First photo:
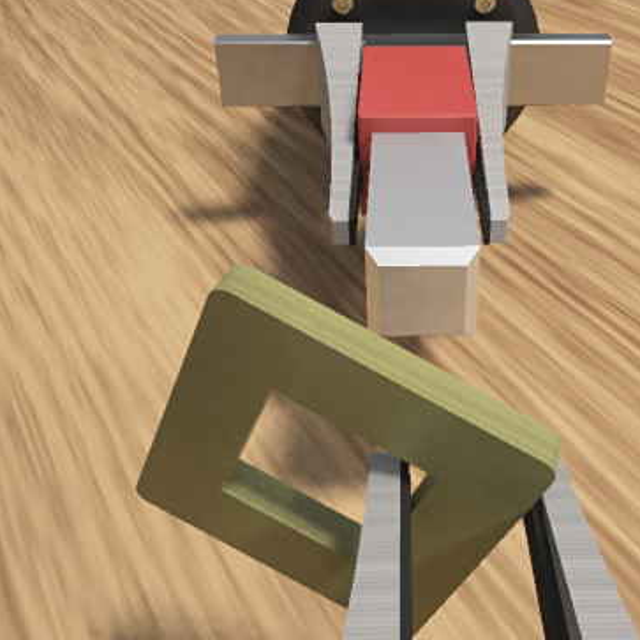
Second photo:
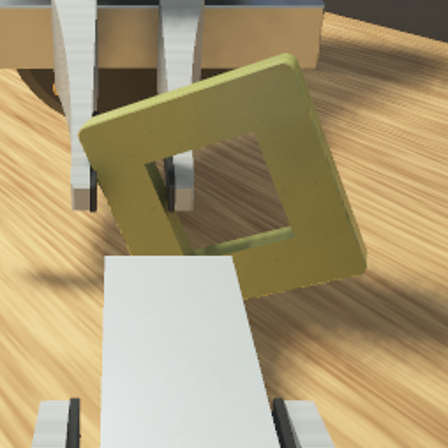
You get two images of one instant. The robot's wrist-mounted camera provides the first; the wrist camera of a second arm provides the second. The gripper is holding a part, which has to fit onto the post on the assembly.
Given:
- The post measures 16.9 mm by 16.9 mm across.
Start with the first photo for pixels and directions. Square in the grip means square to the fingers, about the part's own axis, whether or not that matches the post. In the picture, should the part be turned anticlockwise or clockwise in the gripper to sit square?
anticlockwise

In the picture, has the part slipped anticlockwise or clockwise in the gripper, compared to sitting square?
clockwise

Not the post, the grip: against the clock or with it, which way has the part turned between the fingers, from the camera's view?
with

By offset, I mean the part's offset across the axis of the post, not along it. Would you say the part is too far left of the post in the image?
Yes

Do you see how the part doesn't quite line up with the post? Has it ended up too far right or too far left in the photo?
It's ended up too far left.

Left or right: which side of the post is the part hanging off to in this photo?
left

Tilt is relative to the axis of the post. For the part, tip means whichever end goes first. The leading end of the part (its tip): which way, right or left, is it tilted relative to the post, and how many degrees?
Right, 17°

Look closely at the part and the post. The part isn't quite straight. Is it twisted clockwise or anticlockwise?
clockwise
